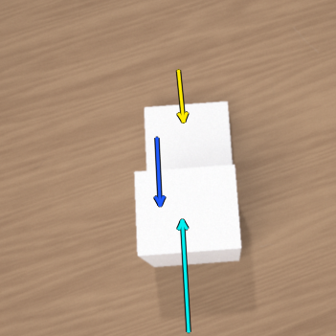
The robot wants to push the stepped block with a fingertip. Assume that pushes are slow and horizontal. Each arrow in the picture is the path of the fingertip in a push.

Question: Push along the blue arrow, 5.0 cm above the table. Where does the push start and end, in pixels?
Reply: From (156, 138) to (160, 204)

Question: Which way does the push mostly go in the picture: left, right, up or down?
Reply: down

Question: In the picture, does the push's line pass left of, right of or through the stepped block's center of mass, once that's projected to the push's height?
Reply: Left of it

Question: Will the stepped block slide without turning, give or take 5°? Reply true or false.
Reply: false
